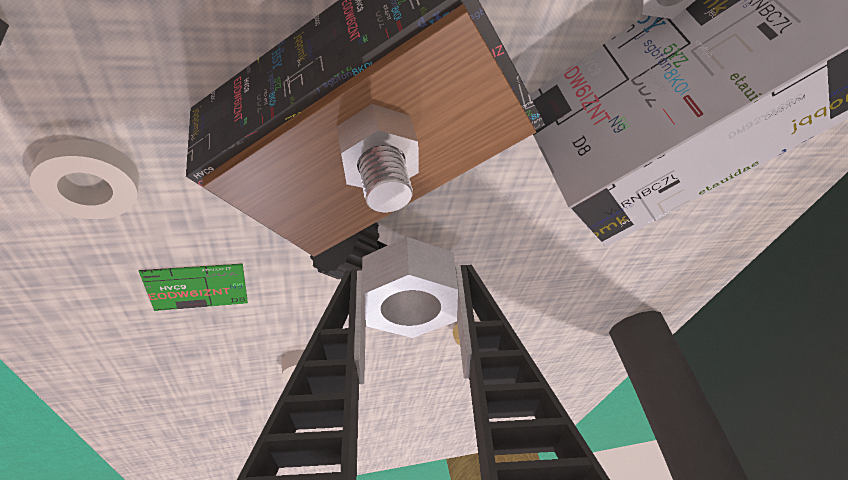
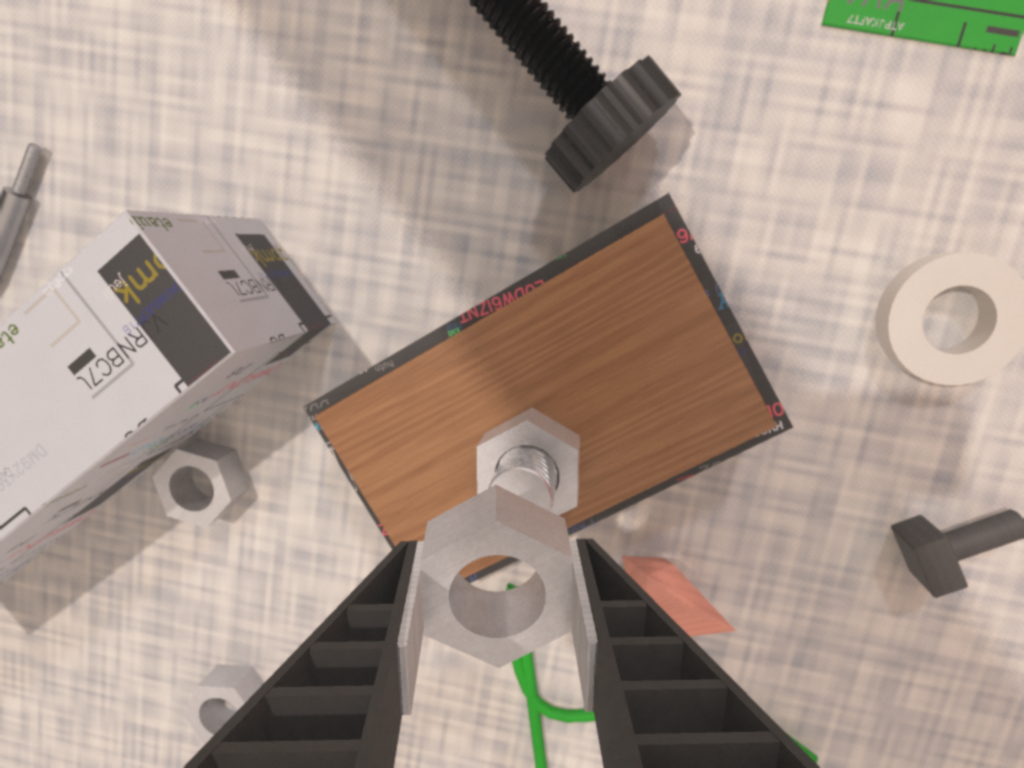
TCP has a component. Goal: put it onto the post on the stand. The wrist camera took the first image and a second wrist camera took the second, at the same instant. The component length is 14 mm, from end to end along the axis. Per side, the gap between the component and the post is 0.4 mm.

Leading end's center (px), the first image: (409, 270)
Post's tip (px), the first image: (389, 197)
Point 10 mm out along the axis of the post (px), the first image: (395, 221)
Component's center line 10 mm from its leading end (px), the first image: (410, 298)
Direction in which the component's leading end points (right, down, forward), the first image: [-0.05, -0.73, 0.68]
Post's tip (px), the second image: (519, 499)
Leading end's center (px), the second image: (497, 553)
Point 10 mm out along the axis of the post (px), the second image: (513, 516)
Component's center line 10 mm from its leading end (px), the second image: (497, 585)
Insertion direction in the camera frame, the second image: [0.13, -0.20, 0.97]
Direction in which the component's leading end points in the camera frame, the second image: [-0.02, -0.31, 0.95]
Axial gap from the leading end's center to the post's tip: 28.8 mm
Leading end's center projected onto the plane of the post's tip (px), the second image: (516, 498)
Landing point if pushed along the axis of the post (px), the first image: (391, 197)
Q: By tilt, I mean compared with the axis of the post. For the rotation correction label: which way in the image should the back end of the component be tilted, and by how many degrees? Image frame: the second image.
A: Left, 10°
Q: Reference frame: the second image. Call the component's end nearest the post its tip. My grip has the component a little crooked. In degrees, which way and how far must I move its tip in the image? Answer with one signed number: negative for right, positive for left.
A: -10°
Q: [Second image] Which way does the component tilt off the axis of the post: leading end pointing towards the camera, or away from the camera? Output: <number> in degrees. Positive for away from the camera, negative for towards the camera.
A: -3
